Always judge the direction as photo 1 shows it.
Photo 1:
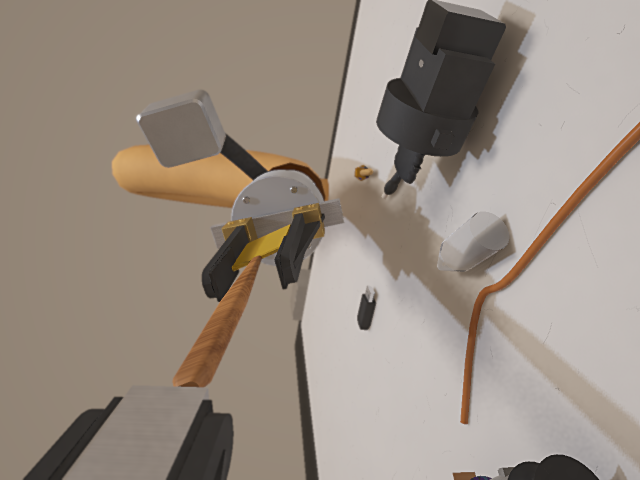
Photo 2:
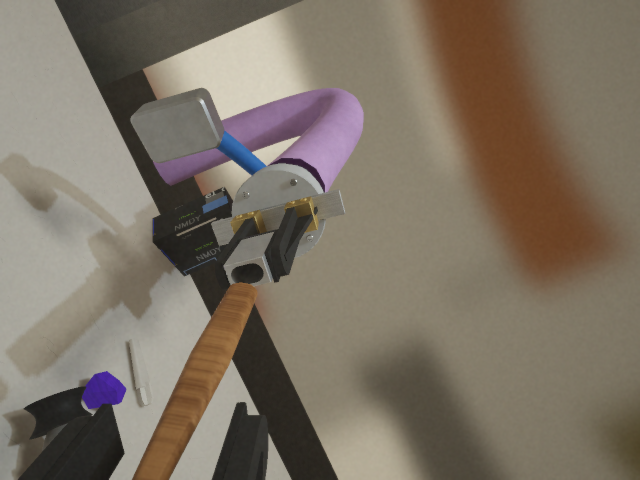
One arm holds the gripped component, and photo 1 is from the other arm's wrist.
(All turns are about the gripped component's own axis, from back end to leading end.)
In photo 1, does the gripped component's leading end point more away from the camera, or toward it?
toward

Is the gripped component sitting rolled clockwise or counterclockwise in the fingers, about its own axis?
counterclockwise

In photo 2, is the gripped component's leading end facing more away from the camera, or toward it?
away
